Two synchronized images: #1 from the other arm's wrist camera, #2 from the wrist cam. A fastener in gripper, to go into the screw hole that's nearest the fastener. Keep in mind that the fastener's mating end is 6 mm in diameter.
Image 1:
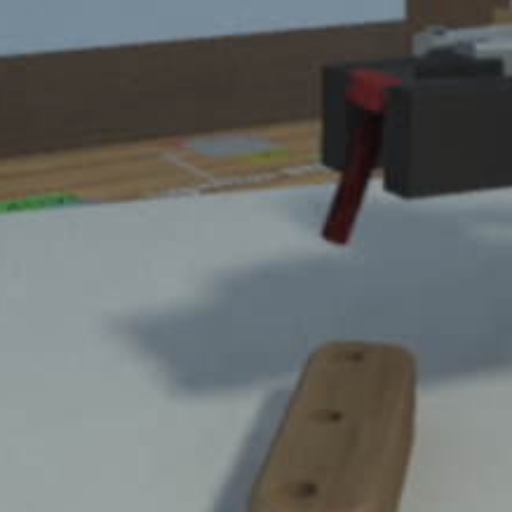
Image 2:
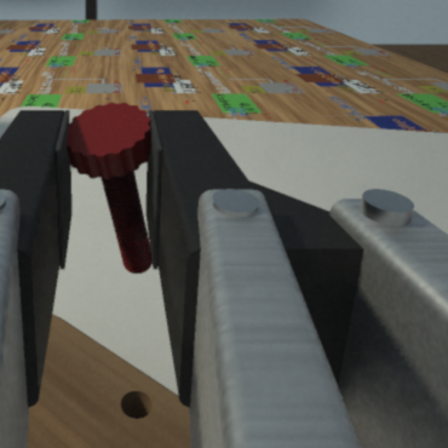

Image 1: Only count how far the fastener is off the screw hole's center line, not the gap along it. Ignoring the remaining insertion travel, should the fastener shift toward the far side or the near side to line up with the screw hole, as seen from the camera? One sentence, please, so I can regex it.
It should shift toward the near side.
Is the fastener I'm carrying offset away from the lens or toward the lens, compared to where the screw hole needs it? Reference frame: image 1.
It's offset away from the lens.
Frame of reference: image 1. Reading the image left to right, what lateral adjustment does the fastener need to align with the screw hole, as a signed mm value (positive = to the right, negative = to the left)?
-2 mm
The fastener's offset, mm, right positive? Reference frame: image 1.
2 mm
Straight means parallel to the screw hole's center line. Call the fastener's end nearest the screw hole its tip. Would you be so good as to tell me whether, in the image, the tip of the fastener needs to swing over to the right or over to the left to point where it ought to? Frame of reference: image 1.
It needs to swing 18° over to the right.
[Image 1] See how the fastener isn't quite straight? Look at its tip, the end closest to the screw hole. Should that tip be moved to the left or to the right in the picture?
Right
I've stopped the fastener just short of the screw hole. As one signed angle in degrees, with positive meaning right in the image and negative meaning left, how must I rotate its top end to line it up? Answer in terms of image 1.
-18°
